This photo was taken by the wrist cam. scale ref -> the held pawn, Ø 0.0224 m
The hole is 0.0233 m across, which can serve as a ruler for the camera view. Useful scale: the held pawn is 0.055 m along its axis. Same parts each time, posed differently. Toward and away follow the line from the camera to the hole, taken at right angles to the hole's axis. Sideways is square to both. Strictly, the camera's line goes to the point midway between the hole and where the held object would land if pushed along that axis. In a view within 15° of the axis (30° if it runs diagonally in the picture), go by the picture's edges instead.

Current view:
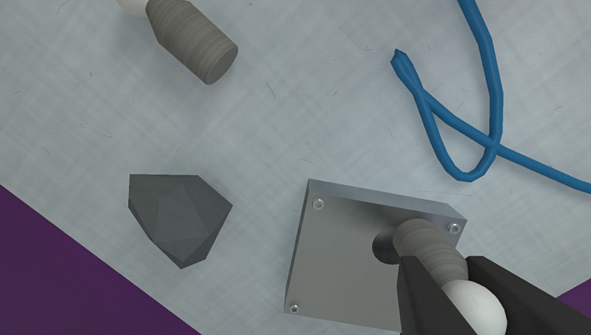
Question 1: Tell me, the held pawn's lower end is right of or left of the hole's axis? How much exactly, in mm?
10.8 mm right
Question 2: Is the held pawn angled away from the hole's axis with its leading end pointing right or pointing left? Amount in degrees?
0°
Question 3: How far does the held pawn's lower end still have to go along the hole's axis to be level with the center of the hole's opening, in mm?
0.2 mm

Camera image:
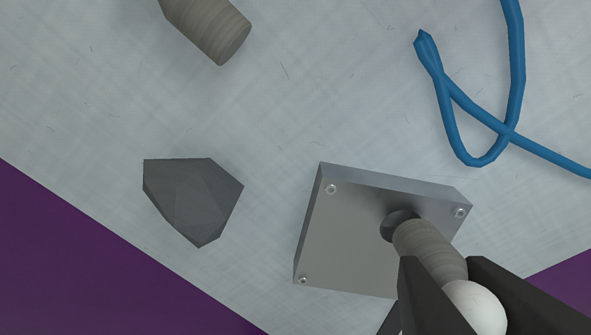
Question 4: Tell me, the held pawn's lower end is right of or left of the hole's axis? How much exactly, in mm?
3.3 mm right
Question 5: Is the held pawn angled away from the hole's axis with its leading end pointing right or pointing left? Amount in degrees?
4° left
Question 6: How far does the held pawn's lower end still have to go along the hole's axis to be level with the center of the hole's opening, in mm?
9.0 mm

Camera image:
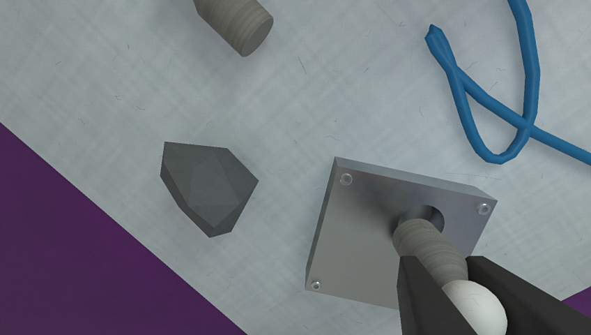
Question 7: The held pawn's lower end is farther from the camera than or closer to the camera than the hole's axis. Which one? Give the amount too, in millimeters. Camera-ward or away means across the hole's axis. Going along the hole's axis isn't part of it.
1.7 mm farther
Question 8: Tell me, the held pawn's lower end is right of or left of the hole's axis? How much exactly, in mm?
6.4 mm left
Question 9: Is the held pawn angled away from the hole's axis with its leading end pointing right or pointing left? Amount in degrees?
2° left
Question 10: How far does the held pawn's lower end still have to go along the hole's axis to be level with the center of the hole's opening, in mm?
3.3 mm

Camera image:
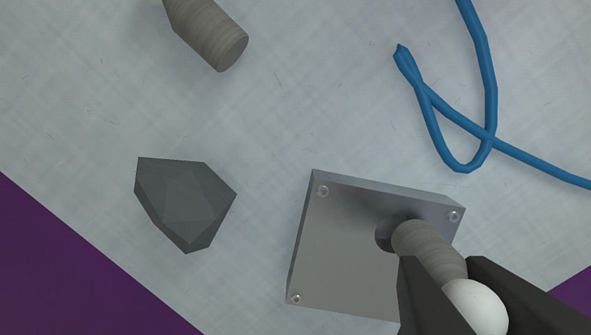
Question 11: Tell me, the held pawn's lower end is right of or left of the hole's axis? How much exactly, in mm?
5.2 mm right
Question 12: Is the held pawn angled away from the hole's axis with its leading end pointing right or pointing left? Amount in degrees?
1° right
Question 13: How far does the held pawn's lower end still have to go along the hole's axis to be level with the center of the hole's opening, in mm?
5.1 mm

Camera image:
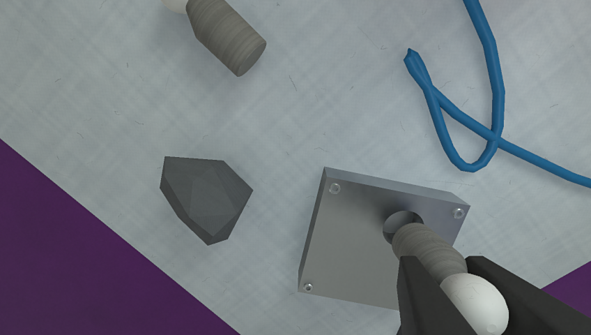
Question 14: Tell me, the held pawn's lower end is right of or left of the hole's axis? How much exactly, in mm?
0.1 mm right
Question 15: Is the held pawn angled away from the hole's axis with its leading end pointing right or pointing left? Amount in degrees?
4° left
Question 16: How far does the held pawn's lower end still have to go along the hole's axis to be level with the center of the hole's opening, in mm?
13.5 mm

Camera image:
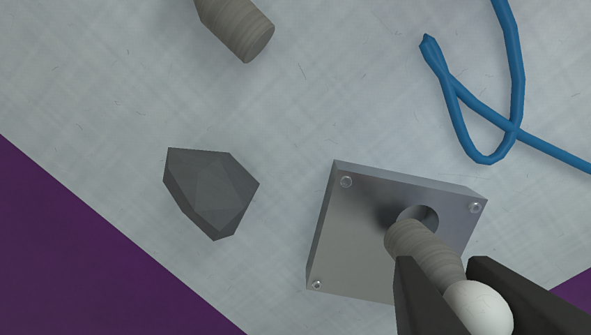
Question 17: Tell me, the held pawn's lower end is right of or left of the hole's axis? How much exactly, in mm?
9.4 mm left
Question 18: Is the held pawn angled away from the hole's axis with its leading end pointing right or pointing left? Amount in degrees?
7° left
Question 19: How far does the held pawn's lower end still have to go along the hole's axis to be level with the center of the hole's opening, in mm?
9.3 mm

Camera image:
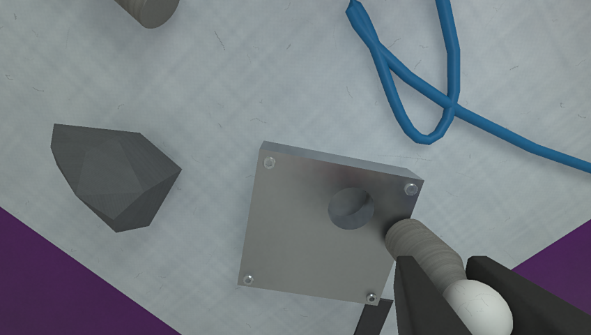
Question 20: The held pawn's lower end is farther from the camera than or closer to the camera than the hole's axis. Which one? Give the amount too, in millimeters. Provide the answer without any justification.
28.9 mm farther
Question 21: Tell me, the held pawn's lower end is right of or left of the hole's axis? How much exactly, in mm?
14.9 mm right
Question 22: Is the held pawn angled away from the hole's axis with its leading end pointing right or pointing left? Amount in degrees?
5° left
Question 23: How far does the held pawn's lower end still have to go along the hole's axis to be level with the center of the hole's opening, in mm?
1.6 mm

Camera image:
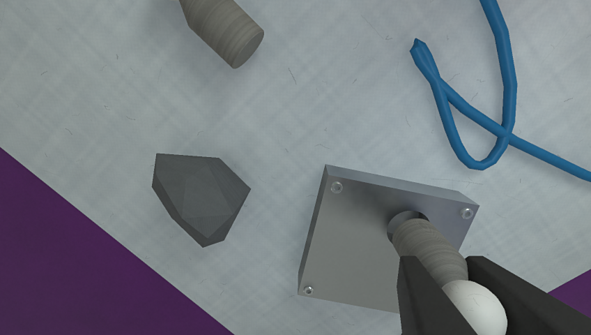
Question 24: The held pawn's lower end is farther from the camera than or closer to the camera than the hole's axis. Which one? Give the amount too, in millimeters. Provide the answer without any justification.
0.0 mm
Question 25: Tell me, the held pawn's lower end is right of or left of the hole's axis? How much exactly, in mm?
0.0 mm
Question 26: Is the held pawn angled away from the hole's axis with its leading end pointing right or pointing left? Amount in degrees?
0°
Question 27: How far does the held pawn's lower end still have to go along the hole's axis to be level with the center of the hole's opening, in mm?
7.0 mm
